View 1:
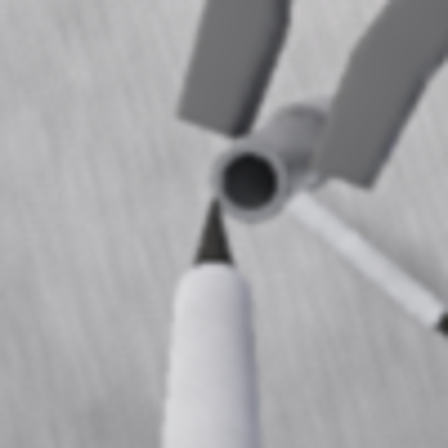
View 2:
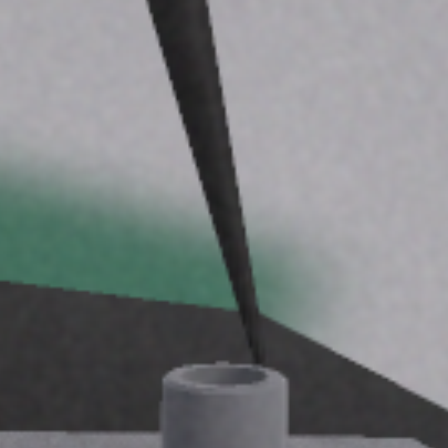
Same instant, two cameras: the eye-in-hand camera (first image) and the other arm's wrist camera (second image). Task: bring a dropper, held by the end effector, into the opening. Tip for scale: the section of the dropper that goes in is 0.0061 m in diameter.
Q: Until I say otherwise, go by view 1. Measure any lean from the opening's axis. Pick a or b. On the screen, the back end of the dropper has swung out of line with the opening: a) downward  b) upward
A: a

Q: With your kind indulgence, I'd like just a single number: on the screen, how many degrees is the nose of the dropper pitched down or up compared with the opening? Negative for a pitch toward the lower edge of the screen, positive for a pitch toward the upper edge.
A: +6°

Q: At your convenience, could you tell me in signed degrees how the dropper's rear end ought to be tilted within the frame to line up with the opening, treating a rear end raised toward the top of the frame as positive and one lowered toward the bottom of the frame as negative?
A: +6°

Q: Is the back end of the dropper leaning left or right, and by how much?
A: Right, 12°

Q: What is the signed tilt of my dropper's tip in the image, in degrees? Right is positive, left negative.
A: -12°

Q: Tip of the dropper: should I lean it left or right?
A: Right.

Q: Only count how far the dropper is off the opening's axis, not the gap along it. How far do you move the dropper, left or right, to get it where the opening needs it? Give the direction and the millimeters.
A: 4.7 mm right

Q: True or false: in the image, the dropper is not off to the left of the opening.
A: False

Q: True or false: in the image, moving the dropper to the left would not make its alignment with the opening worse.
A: False

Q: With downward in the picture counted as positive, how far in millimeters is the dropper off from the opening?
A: +2.9 mm

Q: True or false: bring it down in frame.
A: False
